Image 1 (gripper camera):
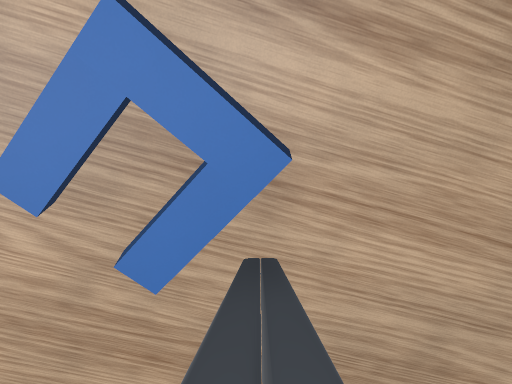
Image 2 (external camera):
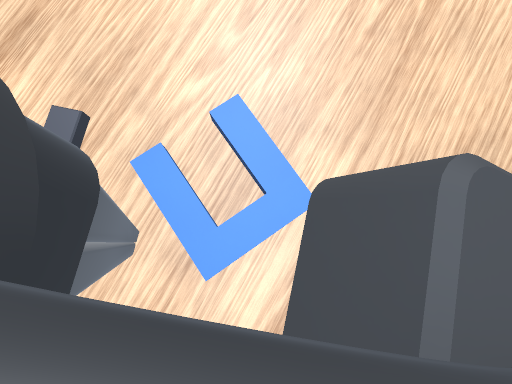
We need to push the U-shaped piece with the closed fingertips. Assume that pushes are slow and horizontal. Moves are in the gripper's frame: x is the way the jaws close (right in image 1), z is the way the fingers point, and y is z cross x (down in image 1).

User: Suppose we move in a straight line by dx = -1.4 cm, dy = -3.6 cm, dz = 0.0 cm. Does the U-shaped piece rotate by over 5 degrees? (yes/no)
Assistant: yes
